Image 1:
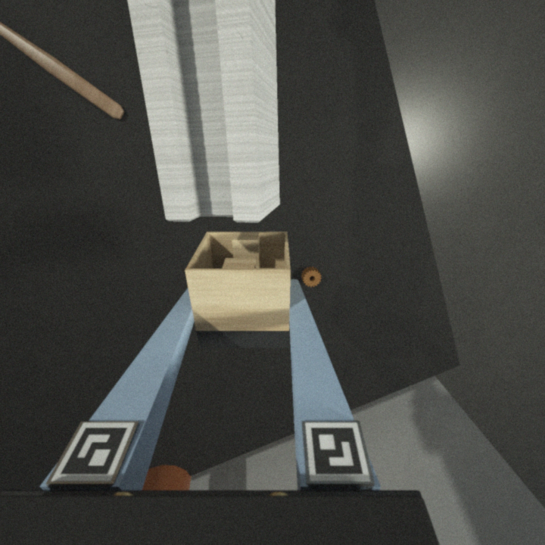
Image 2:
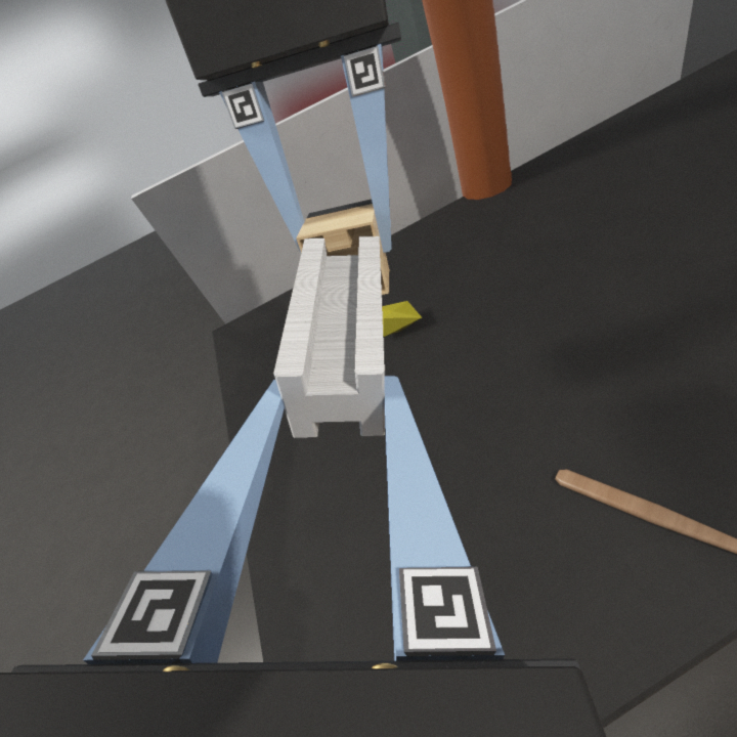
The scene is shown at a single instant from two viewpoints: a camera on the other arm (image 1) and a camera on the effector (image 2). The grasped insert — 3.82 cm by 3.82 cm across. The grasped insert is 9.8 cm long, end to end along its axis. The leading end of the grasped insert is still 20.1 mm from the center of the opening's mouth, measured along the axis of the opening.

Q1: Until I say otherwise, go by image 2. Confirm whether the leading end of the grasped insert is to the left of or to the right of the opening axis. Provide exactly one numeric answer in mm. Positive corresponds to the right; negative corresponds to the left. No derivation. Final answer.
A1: 0.7

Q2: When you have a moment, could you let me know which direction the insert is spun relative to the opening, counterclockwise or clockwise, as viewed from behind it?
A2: Clockwise

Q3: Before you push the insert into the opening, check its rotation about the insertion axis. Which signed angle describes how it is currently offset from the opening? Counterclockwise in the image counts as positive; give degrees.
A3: -11.3°

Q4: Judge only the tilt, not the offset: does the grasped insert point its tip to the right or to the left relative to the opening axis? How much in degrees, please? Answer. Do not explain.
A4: 4.4° left

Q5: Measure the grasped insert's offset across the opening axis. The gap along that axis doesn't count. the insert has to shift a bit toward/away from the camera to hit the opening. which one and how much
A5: away, 8.0 mm

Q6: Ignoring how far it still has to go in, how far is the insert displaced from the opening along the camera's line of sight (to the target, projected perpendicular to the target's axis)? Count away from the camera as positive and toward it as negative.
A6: -8.0 mm

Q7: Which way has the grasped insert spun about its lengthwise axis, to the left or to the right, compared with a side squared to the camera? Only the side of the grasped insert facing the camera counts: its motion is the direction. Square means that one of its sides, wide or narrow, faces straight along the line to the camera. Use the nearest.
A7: Left

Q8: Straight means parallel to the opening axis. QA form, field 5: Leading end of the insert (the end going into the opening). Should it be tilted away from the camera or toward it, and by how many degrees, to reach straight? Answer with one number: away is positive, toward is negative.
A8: 5.6°

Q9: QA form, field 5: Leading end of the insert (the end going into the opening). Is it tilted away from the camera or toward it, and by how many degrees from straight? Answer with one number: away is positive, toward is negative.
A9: -5.6°

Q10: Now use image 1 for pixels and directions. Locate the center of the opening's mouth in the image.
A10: (242, 248)

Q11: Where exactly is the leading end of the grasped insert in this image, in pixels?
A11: (228, 213)

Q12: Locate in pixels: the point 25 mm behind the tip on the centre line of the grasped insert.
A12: (223, 151)

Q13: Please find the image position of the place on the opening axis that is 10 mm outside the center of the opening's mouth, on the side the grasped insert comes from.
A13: (241, 229)

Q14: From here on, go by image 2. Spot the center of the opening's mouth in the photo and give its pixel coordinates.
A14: (344, 266)

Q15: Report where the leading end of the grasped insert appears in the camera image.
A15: (344, 269)

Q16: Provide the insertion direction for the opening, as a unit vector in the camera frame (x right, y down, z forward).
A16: [0.04, -0.64, 0.77]

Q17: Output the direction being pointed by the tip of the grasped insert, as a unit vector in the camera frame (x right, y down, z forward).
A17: [-0.01, -0.72, 0.69]

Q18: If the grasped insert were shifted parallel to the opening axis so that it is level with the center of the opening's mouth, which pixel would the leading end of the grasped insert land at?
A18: (348, 254)

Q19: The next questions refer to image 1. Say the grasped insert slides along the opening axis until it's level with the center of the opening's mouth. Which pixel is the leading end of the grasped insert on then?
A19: (232, 254)

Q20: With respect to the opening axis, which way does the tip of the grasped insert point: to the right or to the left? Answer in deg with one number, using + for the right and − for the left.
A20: 0.3
